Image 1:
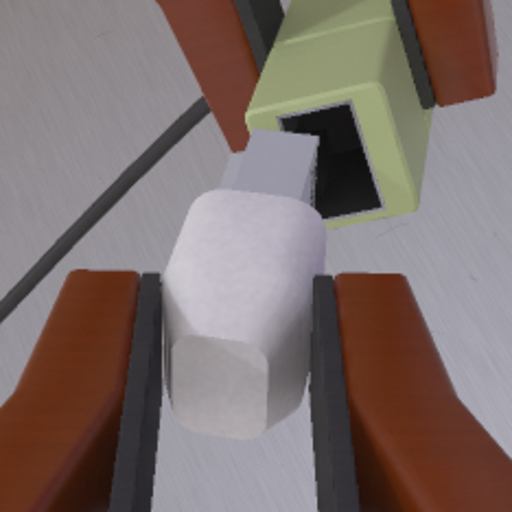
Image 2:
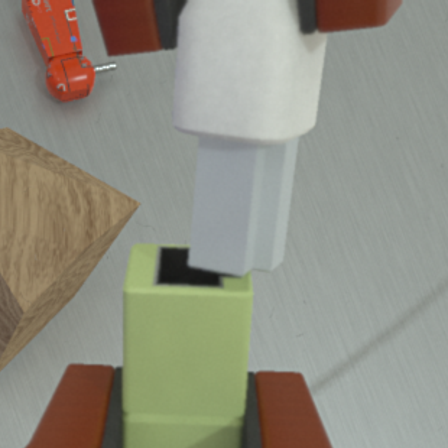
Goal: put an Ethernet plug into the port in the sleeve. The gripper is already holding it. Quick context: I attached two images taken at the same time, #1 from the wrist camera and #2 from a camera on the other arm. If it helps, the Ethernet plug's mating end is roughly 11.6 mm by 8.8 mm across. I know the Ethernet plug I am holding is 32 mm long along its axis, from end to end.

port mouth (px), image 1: (332, 163)
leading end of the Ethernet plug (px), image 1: (284, 178)
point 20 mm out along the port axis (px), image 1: (304, 269)
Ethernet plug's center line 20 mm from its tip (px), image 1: (246, 299)
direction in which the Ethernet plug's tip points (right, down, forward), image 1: [0.20, -0.61, 0.77]
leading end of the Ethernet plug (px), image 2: (232, 259)
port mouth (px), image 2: (188, 266)
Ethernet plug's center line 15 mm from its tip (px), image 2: (245, 129)
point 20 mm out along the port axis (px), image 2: (195, 91)
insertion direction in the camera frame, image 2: [-0.03, 0.87, 0.49]
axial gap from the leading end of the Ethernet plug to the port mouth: 1 mm
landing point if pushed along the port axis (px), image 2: (231, 267)
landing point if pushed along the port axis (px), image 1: (285, 174)

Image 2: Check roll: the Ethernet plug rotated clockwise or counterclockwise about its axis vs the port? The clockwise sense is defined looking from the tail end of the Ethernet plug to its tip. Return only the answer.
clockwise

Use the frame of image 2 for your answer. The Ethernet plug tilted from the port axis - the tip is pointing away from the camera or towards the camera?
towards

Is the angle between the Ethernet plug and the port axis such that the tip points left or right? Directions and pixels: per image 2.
left

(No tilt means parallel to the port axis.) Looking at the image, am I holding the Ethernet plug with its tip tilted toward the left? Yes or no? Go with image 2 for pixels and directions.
Yes

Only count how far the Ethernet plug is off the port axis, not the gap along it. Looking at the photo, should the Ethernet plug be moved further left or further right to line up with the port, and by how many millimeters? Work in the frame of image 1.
Further right, 4 mm
